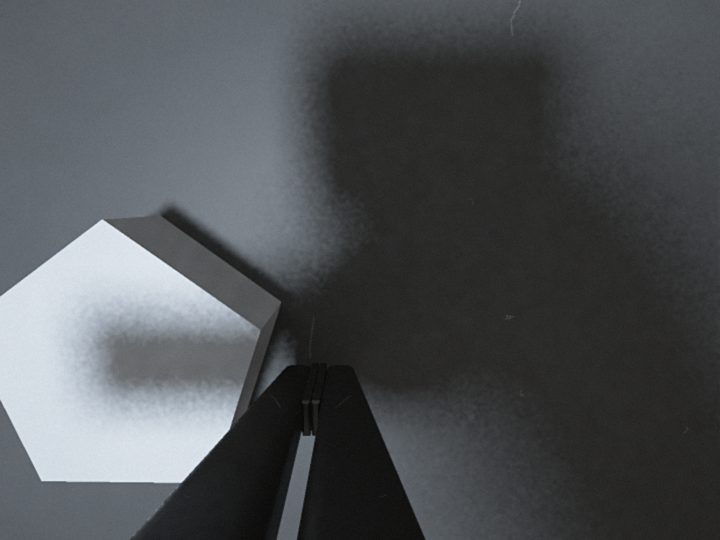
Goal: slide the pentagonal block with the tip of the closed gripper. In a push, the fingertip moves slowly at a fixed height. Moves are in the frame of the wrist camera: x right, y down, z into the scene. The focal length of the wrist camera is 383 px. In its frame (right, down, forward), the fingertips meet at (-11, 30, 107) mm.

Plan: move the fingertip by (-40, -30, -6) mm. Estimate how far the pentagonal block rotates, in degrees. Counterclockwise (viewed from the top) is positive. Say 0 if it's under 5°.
48

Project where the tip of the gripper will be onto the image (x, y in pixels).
(166, 268)

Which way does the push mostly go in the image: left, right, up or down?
left

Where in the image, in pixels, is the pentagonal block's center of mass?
(145, 352)

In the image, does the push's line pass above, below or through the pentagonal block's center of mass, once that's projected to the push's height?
Above it
